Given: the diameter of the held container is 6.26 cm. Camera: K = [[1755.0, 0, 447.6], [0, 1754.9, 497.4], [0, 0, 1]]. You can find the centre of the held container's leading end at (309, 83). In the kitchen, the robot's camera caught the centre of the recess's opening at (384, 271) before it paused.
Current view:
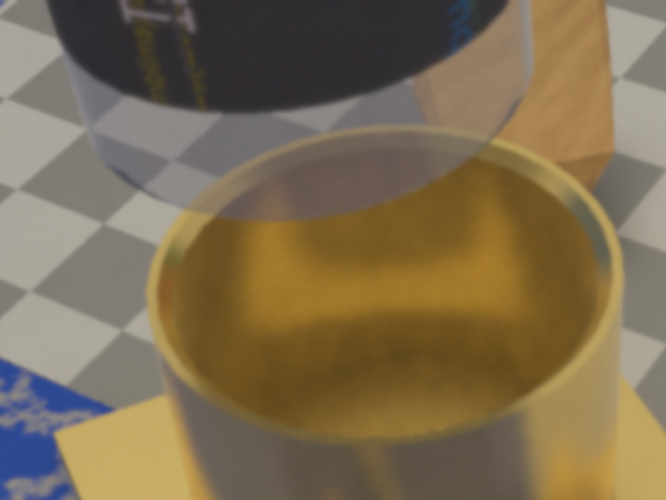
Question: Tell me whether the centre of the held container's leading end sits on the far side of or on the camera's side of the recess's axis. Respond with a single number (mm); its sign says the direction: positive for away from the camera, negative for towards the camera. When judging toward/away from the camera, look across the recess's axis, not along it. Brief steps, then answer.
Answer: Lower end at (309, 83), recess at (384, 271)
Gap along the axis ≈ 34.7 mm
Pushed straight in, it lands at (333, 272)
Its miss has a component of 3.7 px away from the camera
Scale that way ≈ 4.33 px/mm
Offset = 3.7 / 4.33 = 0.9 mm
Answer: 0.9

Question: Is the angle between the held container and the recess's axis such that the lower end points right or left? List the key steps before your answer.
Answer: Lower end at (309, 83)
10 mm back along its center line: (297, 21)
If it were straight, that would be at (301, 21)
The difference has a component of 3.7 px left
At about 7.45 px/mm, that's 3.7 / 7.45 = 0.5 mm
Its upper end leans asin(0.5 / 10) = 3° that way, so its lower end points right
Answer: right

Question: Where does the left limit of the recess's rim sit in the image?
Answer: (169, 293)

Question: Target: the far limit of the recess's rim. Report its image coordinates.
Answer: (367, 140)

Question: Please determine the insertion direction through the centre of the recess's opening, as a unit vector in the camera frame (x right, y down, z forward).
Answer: [0.05, 0.66, 0.75]

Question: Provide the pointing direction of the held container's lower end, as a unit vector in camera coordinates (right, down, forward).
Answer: [0.10, 0.66, 0.75]

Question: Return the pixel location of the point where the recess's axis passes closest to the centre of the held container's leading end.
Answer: (365, 81)
